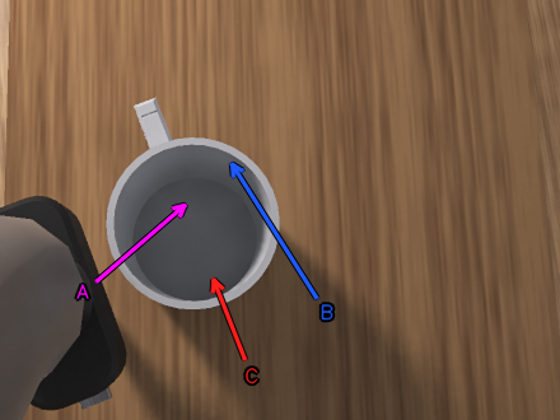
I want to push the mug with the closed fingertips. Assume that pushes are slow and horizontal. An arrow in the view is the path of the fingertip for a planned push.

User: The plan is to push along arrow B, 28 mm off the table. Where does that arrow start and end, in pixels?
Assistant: From [316, 297] to [232, 164]

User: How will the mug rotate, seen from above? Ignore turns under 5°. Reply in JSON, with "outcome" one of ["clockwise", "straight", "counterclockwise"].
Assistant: {"outcome": "counterclockwise"}
